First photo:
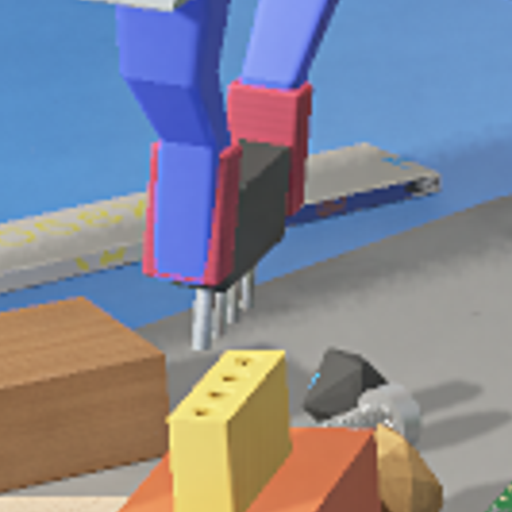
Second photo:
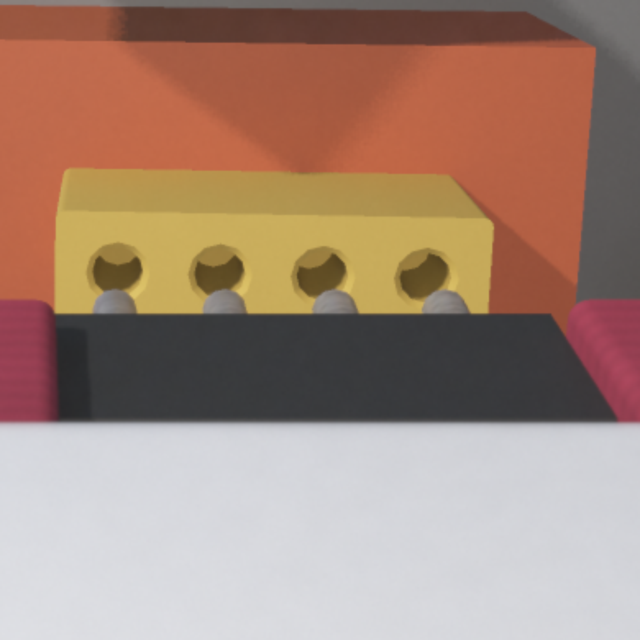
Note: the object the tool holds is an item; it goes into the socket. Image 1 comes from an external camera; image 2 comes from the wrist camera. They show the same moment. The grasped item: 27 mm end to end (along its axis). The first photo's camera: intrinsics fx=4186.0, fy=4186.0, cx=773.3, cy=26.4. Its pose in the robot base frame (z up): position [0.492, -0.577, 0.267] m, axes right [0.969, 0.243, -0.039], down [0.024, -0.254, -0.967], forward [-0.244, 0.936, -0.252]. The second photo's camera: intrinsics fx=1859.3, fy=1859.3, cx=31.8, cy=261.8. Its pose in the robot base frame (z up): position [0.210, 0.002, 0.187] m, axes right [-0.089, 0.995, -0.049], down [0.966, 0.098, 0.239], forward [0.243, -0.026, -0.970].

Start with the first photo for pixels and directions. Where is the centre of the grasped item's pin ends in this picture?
(223, 326)

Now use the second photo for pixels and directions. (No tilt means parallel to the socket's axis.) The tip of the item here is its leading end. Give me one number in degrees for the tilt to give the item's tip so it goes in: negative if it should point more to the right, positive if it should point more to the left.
-3°

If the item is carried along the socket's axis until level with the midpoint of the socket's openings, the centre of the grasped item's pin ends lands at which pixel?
(269, 275)

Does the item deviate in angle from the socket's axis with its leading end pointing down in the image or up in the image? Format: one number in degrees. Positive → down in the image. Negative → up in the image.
-8

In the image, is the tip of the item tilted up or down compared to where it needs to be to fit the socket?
up

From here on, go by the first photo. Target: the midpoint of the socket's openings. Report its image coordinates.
(227, 384)

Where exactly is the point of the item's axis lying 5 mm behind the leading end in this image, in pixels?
(225, 296)

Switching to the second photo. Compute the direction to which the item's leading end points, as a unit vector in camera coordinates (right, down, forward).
[0.00, -0.38, 0.93]

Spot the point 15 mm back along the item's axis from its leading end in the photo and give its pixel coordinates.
(307, 400)

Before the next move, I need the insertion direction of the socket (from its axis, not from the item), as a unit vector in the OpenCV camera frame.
[0.05, -0.24, 0.97]

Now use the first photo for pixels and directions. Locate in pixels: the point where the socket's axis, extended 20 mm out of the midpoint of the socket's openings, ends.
(218, 265)

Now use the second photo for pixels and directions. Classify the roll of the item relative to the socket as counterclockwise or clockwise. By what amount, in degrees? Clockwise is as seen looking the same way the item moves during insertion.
0°

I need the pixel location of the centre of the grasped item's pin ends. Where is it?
(279, 309)

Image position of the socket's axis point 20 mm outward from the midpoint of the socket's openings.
(293, 348)

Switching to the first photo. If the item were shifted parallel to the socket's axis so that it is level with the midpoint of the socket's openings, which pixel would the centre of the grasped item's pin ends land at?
(227, 384)

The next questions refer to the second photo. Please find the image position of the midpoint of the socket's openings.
(271, 276)
